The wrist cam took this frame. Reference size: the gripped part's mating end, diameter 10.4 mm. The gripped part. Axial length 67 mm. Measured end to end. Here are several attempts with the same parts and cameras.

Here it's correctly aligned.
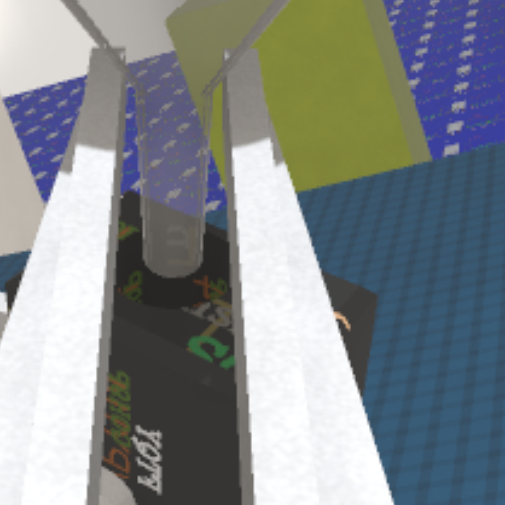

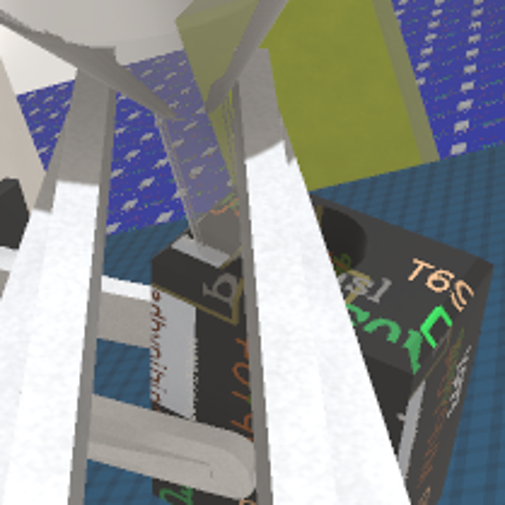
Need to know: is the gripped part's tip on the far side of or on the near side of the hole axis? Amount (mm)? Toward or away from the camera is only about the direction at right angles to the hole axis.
Near side, 8.8 mm
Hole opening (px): (307, 240)

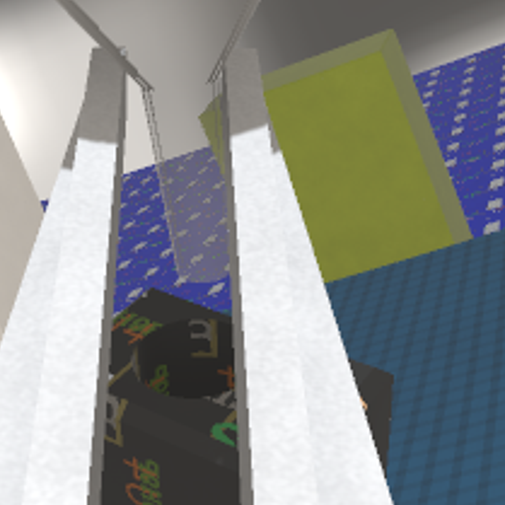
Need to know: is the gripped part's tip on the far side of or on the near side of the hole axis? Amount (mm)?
Near side, 2.4 mm
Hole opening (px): (195, 357)

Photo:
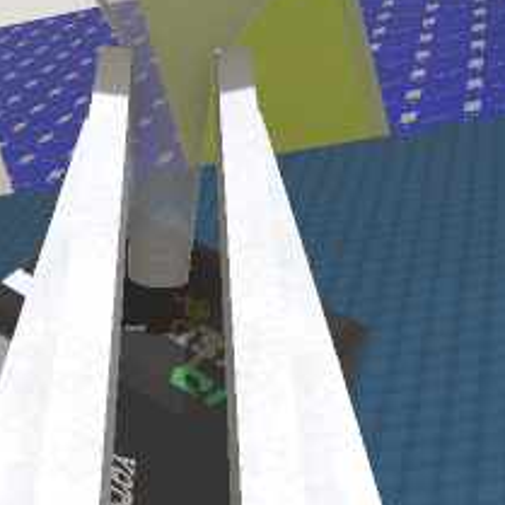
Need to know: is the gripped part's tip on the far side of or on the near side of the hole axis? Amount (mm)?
0.0 mm
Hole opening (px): (157, 285)

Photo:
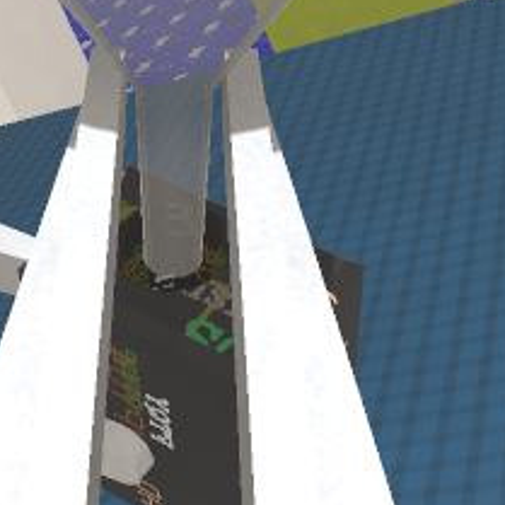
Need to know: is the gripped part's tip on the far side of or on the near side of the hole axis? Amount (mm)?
Near side, 10.5 mm
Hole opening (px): (171, 245)
